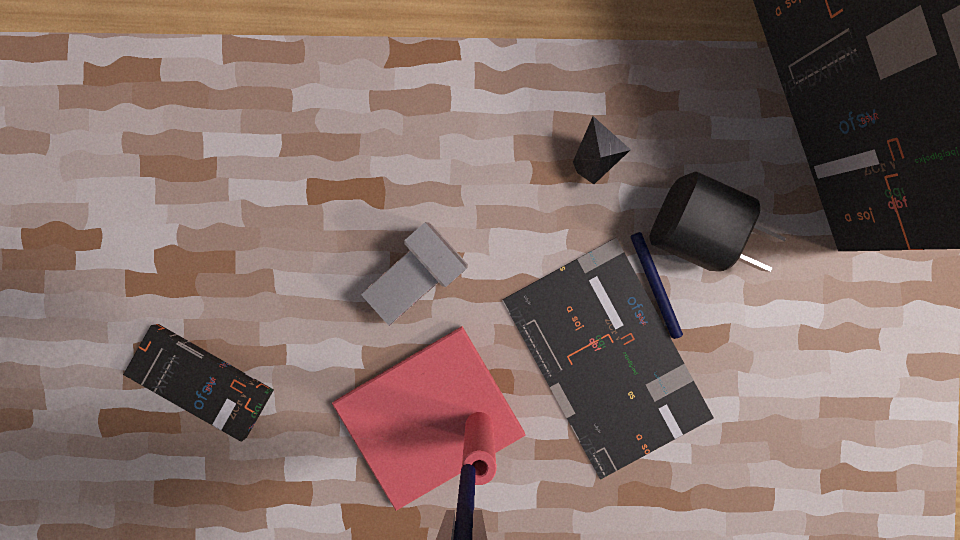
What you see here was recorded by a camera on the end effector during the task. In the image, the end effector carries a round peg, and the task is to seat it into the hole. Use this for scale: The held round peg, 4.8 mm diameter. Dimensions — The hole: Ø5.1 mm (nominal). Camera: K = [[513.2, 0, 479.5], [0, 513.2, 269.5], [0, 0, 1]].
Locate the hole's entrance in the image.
(479, 468)
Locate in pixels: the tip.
(468, 470)
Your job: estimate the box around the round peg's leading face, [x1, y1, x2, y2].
[462, 464, 474, 476]
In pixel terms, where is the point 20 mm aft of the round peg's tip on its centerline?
(466, 499)
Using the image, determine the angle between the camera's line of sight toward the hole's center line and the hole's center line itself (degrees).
22.3
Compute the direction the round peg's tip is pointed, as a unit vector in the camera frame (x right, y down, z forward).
[0.01, -0.02, 1.00]
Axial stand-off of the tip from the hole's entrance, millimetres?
0.2 mm
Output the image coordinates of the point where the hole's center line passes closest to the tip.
(479, 468)
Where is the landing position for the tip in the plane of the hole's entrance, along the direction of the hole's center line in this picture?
(468, 470)
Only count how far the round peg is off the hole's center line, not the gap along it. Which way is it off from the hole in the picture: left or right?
Left
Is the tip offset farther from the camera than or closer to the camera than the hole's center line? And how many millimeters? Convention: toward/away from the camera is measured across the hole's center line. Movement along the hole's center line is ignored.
0.8 mm farther
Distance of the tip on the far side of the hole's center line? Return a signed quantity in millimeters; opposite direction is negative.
0.8
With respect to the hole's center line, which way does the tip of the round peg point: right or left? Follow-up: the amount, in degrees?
0.5 degrees right
